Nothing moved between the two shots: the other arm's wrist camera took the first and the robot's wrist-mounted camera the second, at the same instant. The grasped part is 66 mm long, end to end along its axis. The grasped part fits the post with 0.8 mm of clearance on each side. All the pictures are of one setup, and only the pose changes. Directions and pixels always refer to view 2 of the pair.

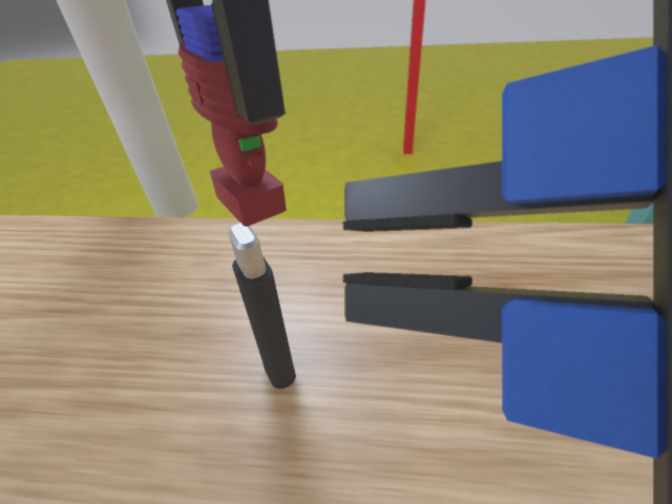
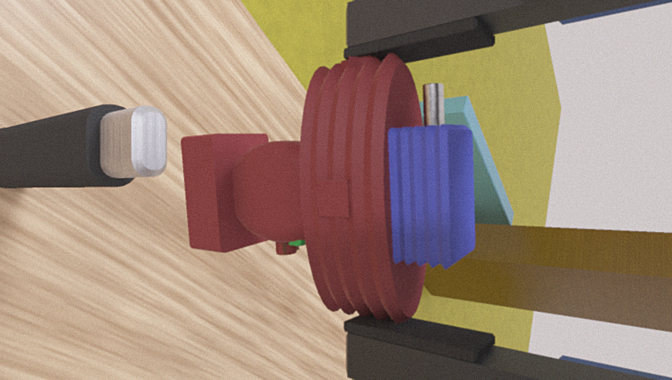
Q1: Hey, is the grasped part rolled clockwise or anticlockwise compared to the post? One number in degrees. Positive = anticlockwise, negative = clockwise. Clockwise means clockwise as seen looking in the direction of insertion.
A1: 6
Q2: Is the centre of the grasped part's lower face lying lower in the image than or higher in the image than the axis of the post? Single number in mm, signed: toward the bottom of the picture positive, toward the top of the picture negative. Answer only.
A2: 14.3
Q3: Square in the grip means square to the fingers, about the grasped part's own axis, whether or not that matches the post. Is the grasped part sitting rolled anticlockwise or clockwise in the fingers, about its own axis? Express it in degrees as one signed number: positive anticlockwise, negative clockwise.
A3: 6
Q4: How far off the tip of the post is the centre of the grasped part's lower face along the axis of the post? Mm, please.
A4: 22.4 mm

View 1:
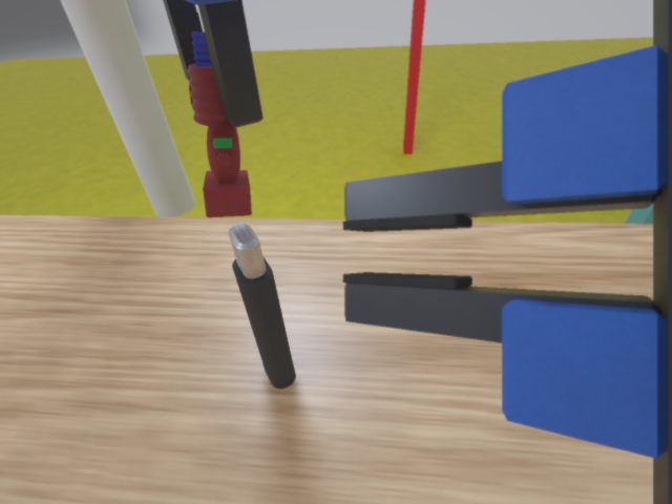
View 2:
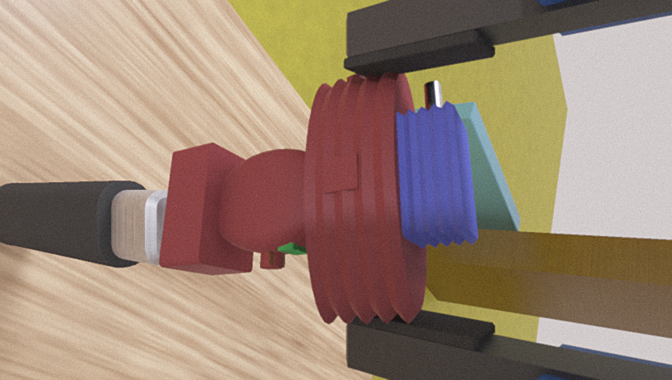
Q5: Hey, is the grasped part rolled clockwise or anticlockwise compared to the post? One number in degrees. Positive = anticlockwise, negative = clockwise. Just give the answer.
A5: -16
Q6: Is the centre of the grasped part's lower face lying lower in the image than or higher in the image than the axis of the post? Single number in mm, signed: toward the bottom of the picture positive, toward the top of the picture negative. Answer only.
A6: -3.8
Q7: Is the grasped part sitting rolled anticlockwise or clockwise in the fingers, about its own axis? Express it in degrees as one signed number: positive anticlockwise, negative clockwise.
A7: -16
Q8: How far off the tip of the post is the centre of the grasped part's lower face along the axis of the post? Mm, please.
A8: 13.9 mm

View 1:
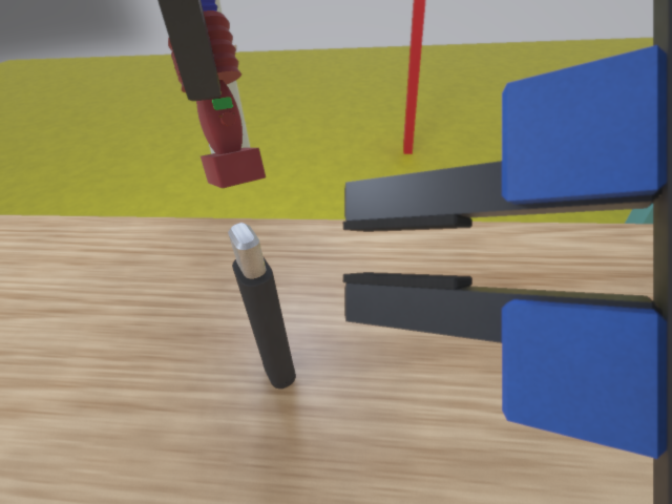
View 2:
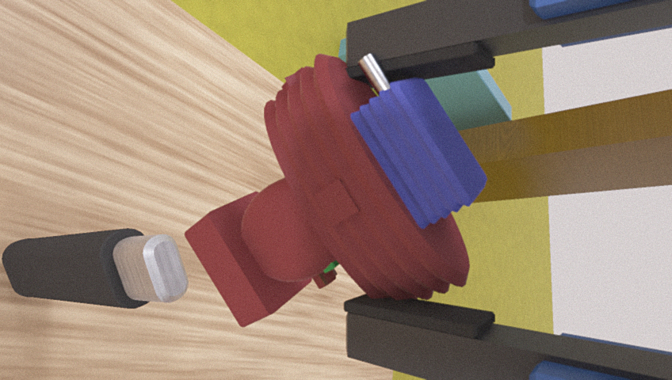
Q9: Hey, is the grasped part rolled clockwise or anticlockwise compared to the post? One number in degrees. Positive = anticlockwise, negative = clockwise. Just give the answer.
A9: 2
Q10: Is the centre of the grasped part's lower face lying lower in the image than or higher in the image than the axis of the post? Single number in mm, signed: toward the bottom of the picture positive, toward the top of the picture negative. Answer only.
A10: -0.9
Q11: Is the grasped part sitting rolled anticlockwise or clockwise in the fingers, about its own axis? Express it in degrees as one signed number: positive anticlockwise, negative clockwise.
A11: 19
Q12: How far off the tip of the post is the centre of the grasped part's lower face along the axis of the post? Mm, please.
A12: 26.7 mm

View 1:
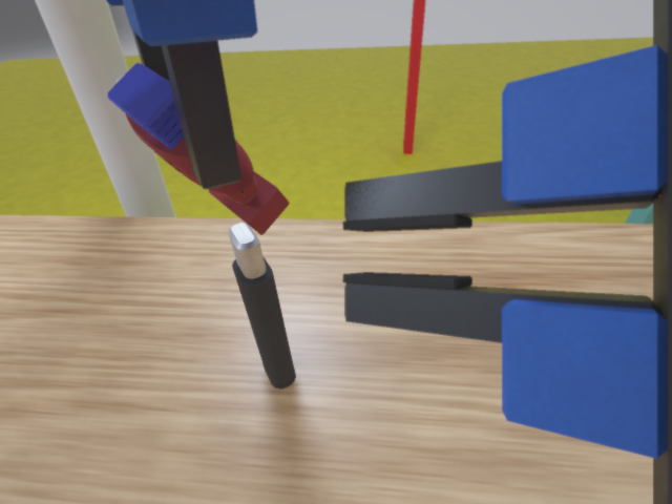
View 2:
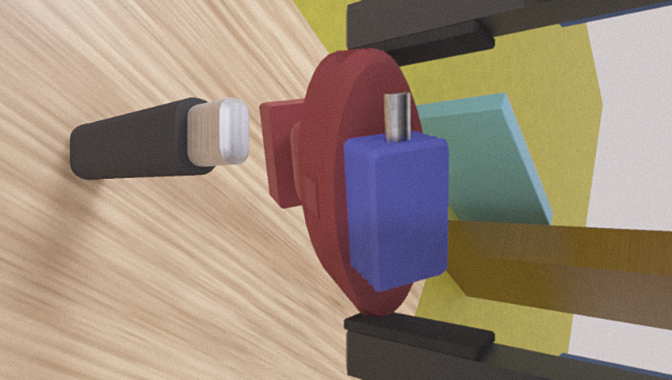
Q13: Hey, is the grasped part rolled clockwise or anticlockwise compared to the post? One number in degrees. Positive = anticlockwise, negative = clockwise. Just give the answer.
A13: 14
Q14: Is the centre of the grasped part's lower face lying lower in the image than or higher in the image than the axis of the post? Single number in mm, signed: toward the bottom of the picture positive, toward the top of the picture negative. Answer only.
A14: 6.9
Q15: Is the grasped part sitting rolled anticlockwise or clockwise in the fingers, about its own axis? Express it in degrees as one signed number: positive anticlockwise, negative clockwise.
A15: 10
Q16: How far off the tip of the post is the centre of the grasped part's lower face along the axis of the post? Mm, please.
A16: 16.2 mm
